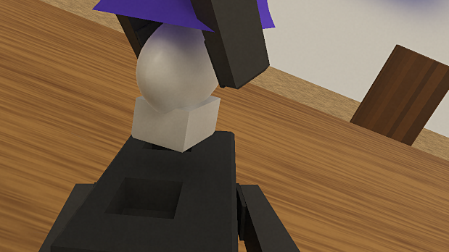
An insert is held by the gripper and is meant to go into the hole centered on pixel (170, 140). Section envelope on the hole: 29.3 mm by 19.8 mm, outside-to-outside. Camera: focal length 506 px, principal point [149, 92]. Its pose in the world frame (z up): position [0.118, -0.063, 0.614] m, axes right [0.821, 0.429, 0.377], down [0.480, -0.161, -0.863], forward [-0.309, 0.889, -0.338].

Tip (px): [174, 135]
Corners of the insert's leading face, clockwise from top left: [132, 137], [167, 122], [212, 134], [182, 152]
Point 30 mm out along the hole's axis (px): [172, 71]
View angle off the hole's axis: 74°
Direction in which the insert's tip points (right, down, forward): [-0.14, 0.96, 0.23]
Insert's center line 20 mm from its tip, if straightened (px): [176, 80]
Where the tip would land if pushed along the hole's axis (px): [173, 168]

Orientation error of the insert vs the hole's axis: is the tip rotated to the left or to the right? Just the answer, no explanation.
Left

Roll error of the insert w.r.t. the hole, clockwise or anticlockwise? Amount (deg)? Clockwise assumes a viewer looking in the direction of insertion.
19° clockwise

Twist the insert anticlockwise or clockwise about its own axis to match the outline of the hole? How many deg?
19° anticlockwise

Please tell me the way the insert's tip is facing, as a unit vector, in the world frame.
[0.28, -0.01, -0.96]

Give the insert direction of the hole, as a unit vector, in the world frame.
[0.40, 0.00, -0.92]

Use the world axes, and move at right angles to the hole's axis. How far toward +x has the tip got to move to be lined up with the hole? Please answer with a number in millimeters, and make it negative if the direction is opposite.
-14.0

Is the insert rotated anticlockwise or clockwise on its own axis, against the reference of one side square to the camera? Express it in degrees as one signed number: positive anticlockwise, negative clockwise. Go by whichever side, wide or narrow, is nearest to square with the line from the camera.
-22

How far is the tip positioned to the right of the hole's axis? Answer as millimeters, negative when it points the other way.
+1.5

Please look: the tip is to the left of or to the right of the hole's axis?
Right

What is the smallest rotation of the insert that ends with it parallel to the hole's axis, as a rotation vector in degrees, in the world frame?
[1, -7, 0]

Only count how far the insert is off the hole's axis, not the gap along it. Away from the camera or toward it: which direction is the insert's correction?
Away from the camera.

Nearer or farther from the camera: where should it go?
farther

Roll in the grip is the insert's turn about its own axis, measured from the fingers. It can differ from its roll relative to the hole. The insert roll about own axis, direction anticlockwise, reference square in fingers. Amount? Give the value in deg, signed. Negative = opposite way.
+32
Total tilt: 7°
